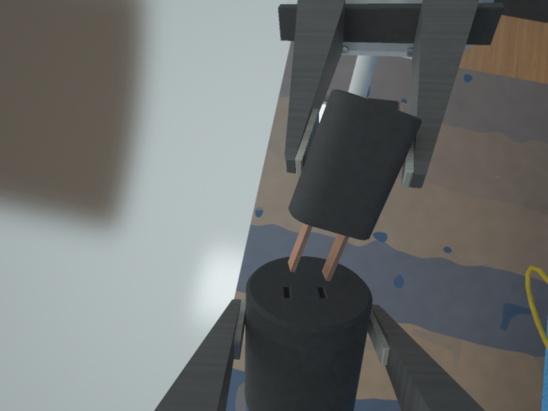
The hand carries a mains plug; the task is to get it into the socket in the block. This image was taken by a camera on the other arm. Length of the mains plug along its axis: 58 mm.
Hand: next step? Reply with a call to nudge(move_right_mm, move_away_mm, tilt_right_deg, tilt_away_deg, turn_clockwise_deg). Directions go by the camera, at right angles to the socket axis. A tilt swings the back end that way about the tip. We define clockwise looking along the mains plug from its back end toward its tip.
nudge(-0.7, 4.4, -16, -6, 2)
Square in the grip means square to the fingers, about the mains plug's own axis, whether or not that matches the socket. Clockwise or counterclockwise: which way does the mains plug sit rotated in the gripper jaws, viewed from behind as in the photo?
Counterclockwise
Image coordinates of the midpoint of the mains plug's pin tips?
(308, 272)
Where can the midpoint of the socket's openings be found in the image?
(304, 291)
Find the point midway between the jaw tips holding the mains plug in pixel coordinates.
(351, 173)
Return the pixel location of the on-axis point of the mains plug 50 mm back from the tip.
(366, 130)
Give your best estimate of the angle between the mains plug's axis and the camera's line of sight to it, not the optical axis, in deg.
65°
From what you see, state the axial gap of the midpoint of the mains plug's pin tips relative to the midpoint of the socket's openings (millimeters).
11 mm
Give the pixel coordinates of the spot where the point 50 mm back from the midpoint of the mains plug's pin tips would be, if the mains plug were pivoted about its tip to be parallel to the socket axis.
(321, 123)
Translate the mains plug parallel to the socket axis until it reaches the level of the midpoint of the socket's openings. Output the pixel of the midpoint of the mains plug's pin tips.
(305, 299)
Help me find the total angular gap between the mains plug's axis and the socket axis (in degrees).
17°
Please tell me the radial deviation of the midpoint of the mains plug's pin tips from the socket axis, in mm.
4 mm
